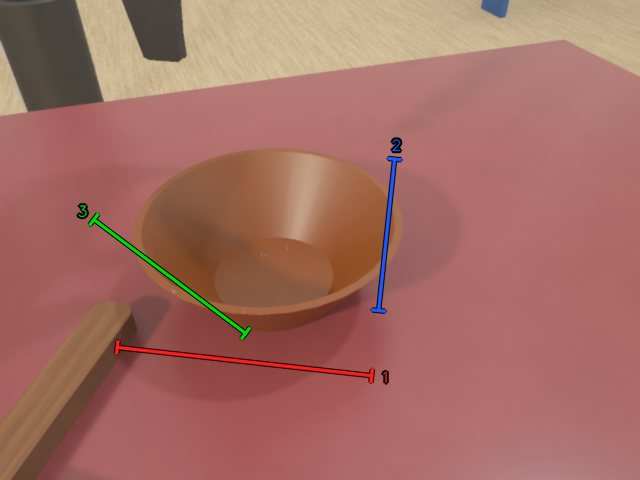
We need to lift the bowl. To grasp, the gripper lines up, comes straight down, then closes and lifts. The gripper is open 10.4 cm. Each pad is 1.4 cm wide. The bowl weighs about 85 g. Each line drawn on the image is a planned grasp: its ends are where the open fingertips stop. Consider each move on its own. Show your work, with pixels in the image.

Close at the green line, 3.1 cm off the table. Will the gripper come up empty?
Open fingertips: (93, 219) and (245, 333)
Way in: a finger hits the bowl at (260, 308).
Answer: Yes

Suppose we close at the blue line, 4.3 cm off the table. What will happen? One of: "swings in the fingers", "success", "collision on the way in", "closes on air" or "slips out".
Open fingertips: (378, 310) and (394, 159)
Way in: clear.
Between the pads: nothing. They close 0.2 cm short of it.
Answer: closes on air
